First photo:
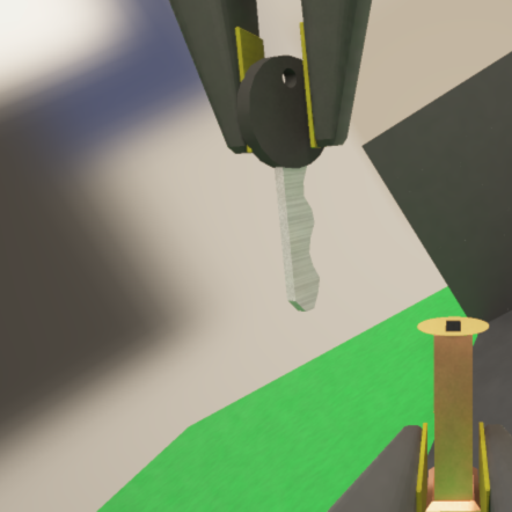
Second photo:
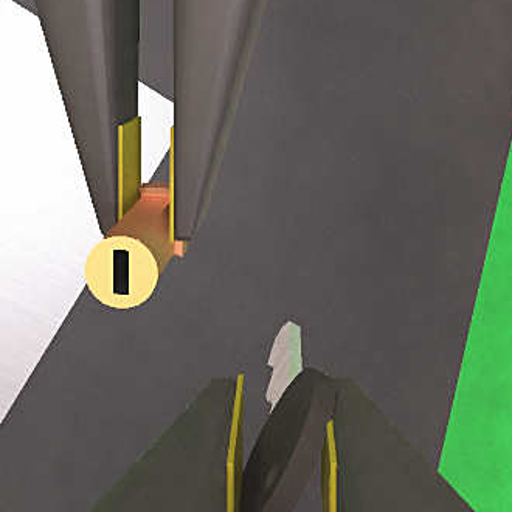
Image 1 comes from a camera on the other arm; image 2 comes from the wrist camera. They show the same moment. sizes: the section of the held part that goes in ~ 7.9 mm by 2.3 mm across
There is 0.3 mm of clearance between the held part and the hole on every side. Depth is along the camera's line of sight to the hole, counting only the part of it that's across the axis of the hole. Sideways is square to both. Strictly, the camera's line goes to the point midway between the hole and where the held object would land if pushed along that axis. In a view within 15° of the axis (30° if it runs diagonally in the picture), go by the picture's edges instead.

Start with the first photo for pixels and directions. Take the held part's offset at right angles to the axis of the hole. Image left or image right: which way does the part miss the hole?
Image left

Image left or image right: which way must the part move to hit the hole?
Image right

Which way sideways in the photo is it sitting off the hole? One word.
left

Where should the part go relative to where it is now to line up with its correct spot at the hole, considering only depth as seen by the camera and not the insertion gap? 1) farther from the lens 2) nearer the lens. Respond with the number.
2

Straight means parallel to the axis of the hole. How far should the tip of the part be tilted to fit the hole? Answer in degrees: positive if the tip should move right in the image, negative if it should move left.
-5°

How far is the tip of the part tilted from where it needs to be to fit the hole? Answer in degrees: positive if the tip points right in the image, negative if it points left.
+5°

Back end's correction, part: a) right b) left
a
